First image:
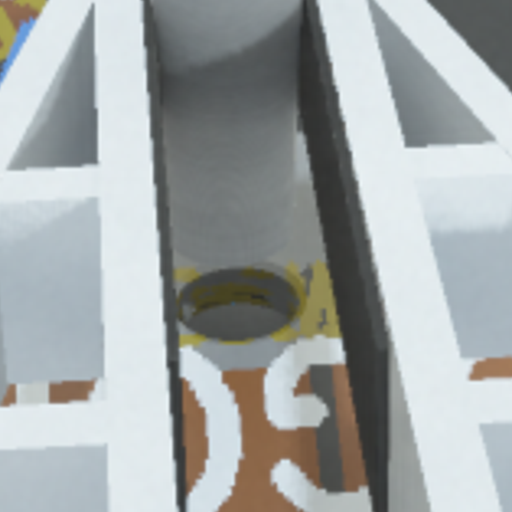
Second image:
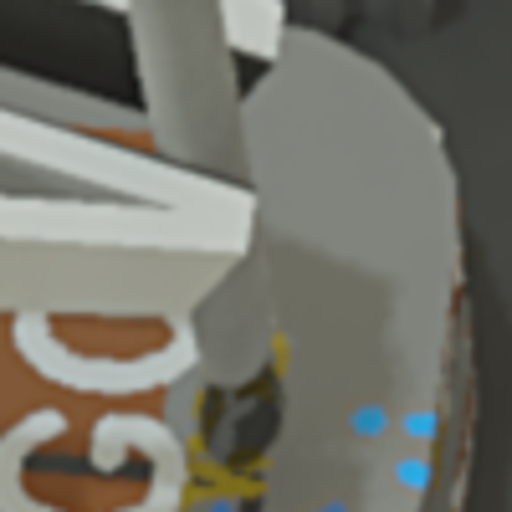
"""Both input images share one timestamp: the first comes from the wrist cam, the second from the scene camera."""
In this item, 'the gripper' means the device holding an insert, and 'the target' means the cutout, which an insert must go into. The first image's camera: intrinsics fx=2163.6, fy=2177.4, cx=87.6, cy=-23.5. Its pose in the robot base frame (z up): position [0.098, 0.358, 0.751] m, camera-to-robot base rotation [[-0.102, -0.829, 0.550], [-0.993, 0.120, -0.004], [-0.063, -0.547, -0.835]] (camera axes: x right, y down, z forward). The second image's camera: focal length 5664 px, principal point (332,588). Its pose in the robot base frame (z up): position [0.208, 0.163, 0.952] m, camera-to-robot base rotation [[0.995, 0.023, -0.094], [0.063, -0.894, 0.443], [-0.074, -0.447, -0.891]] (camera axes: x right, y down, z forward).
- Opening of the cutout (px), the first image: (236,300)
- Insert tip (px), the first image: (230,230)
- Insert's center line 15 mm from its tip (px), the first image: (228,123)
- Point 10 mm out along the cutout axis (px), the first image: (236,239)
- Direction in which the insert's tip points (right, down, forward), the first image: [0.06, 0.55, 0.84]
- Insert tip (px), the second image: (235,331)
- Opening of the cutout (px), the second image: (240,407)
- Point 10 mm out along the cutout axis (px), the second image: (227,338)
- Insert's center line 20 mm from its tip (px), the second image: (207,181)
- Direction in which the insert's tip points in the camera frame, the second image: [0.07, 0.45, 0.89]
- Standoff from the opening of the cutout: 10 mm
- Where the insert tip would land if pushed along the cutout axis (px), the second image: (248,403)
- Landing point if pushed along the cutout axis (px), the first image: (231,294)
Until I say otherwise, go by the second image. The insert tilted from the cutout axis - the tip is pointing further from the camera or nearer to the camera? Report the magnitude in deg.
0 degrees
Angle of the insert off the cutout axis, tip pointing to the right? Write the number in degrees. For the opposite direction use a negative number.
0
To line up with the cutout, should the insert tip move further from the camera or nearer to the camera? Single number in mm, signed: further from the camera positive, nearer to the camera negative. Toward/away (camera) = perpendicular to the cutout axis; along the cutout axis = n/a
0
